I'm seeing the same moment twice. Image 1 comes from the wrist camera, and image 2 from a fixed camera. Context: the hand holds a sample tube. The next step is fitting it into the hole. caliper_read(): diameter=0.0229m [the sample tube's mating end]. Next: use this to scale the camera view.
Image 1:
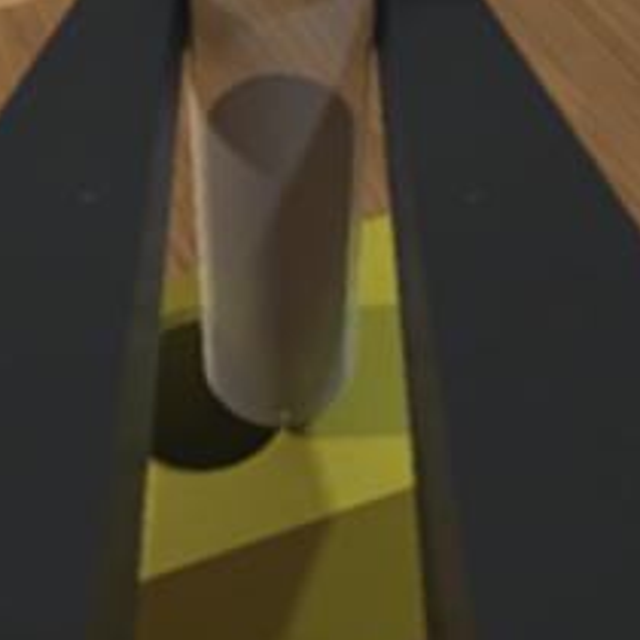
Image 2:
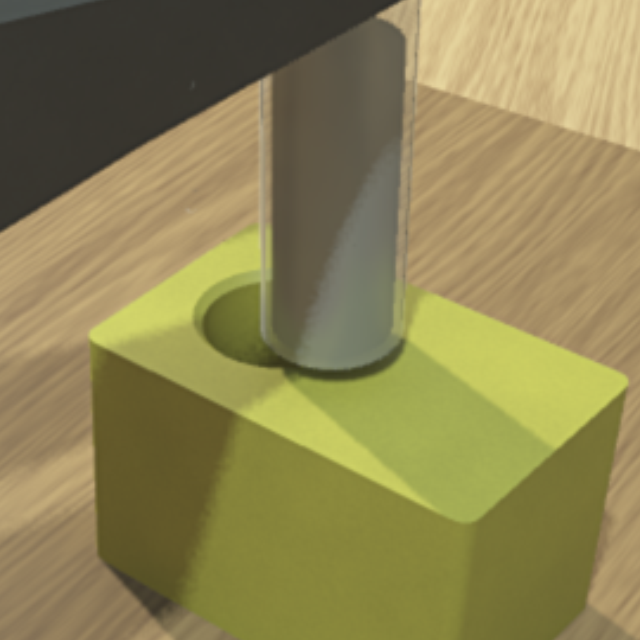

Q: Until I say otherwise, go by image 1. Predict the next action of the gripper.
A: Tilt the sample tube's back end 2.3 deg away from the camera, pivoting on its lower end. Move the sample tube 11.4 mm left and 1.6 mm towards the camera. Then push it straight in.

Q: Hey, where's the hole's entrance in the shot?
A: [206, 385]

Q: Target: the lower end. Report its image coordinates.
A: [280, 360]

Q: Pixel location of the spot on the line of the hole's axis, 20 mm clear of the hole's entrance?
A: [201, 300]

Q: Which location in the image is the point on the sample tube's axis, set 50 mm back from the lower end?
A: [280, 133]

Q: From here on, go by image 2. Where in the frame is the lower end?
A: [331, 331]

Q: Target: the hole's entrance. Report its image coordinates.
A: [281, 316]

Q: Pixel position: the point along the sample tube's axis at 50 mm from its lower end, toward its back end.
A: [338, 51]

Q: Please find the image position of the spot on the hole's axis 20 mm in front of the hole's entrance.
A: [285, 213]

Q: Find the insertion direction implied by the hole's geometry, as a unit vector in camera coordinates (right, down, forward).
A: [0.04, 0.77, 0.64]

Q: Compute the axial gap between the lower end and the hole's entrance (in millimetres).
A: 3.1 mm

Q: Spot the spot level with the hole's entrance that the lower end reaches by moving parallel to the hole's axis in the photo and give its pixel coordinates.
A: [330, 346]

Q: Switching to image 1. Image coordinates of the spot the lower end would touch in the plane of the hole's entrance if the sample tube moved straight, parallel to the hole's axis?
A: [280, 372]

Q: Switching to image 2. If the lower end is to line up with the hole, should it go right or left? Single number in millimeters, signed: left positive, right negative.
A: 8.3
